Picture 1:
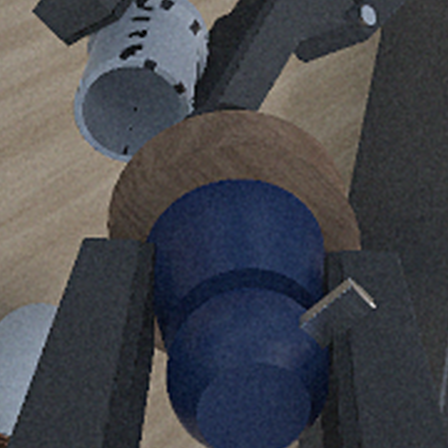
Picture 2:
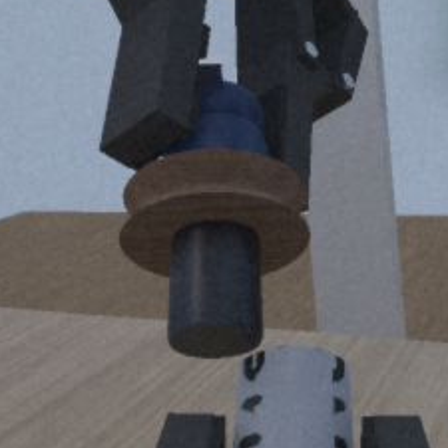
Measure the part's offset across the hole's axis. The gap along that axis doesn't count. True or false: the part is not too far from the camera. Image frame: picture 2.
True
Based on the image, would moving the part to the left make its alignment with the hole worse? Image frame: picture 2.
Yes
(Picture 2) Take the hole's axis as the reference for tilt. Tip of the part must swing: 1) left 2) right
1
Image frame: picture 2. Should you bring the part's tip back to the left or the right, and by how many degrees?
The left, 4°
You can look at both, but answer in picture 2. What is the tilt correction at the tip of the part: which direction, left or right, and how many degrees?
Left, 4°
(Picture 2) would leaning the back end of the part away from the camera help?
yes
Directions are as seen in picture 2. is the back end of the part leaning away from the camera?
no
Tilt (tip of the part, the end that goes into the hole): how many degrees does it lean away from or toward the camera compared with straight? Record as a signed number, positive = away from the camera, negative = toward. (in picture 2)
5°
